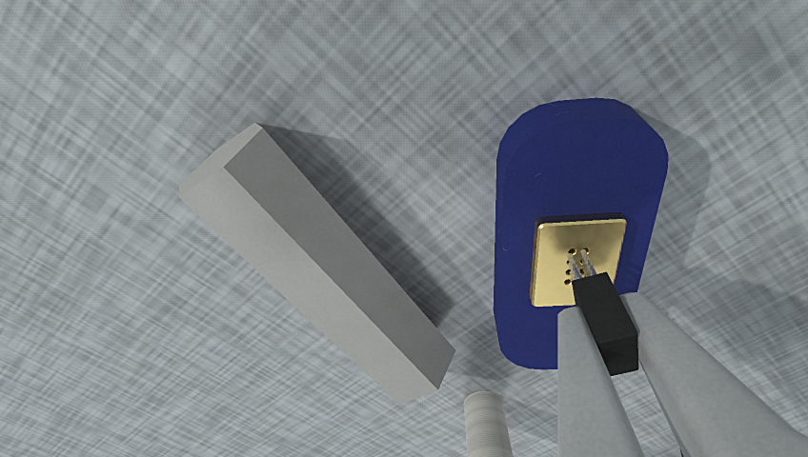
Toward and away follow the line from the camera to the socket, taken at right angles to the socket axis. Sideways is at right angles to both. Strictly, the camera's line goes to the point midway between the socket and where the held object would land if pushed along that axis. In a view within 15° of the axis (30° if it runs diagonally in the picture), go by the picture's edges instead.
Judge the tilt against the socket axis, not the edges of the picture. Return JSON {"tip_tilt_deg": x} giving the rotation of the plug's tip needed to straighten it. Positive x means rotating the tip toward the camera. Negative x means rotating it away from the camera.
{"tip_tilt_deg": -8}
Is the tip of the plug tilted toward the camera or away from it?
toward
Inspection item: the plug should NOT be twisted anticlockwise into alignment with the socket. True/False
True
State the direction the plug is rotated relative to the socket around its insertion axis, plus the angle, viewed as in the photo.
counterclockwise, 14°
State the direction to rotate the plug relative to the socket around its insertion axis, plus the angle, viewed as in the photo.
clockwise, 14°
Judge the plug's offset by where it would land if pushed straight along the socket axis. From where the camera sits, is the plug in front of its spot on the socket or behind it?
in front
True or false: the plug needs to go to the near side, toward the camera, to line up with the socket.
False
